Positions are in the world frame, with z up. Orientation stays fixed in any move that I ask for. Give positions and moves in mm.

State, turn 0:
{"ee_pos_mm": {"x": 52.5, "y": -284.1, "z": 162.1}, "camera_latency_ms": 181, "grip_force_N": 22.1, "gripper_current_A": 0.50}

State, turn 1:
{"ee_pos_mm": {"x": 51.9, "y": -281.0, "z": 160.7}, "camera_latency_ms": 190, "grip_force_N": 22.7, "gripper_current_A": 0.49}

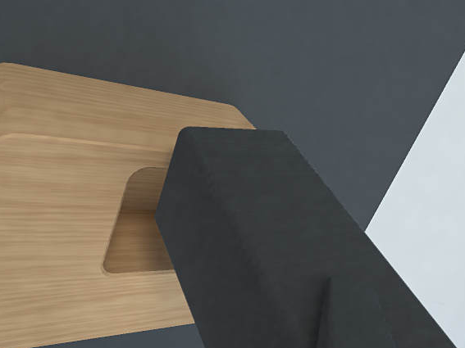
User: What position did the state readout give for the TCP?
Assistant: {"x": 51.9, "y": -281.0, "z": 160.7}
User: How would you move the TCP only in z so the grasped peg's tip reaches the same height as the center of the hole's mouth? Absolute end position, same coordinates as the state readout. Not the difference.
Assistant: {"x": 51.9, "y": -281.0, "z": 154.5}
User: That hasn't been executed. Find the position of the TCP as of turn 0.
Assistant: {"x": 52.5, "y": -284.1, "z": 162.1}
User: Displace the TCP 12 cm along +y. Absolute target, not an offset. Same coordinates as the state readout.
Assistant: {"x": 51.9, "y": -161.0, "z": 160.7}
